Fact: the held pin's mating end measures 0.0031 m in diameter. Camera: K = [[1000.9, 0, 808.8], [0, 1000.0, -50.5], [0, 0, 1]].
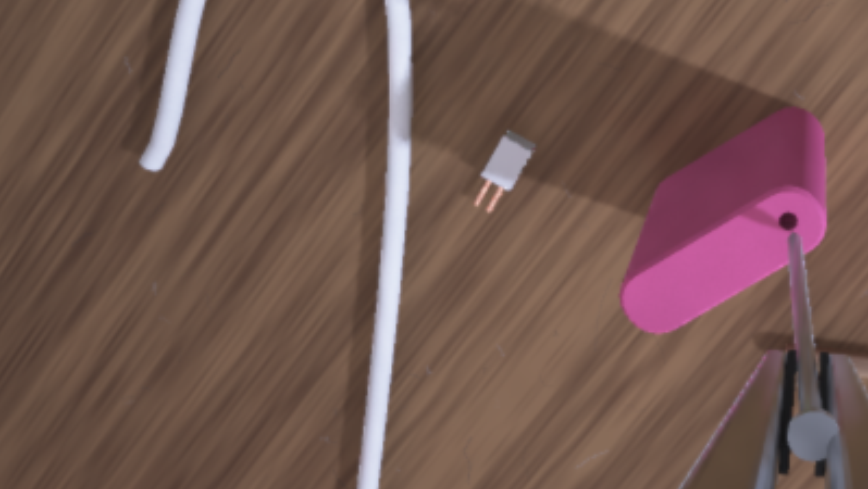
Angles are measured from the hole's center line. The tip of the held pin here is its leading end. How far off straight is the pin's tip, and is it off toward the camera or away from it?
7.4°, away from the camera

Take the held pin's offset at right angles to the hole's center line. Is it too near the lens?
No

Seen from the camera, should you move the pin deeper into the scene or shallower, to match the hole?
Shallower

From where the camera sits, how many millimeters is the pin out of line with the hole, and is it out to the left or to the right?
1 mm, to the right

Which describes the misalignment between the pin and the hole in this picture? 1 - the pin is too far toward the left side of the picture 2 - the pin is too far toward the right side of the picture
2

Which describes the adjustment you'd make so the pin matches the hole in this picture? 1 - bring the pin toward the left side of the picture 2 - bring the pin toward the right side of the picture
1

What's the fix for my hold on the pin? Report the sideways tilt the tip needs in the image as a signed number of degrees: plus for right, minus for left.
2.8°

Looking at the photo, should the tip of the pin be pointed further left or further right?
It should be pointed further right.
